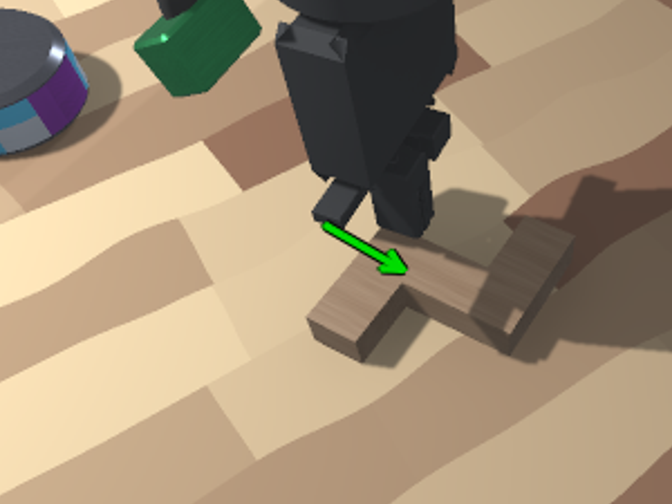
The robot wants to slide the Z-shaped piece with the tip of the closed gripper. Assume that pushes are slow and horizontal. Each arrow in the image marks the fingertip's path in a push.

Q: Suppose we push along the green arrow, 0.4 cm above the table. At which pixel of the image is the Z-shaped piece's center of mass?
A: (446, 287)

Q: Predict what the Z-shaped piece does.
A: It slides along with almost no turn.
